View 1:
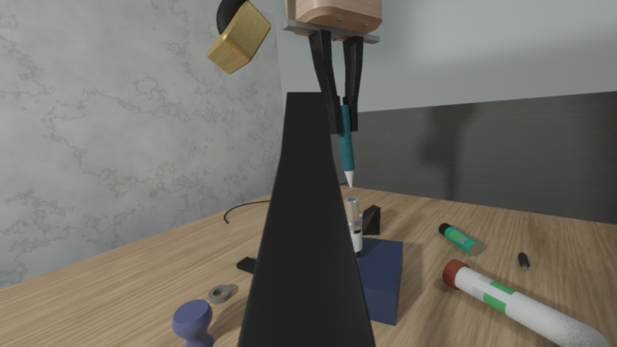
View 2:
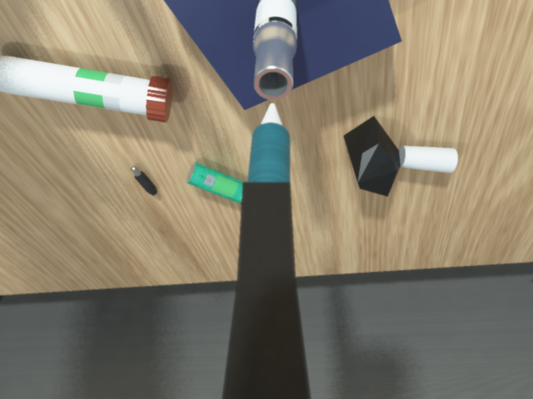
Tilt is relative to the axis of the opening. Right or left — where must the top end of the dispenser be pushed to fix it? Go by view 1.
It must be pushed to the right.
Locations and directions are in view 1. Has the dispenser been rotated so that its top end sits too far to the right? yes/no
no
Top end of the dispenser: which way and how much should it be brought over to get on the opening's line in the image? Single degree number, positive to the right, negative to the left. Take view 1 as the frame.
4°
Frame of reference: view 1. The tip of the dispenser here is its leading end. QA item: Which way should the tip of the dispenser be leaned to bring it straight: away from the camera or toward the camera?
The tip should be leaned 4° toward the camera.
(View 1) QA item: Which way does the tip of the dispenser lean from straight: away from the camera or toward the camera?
The tip leans 4° away from the camera.
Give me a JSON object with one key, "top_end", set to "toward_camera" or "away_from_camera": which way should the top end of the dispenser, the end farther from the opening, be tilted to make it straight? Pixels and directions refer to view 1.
{"top_end": "away_from_camera"}
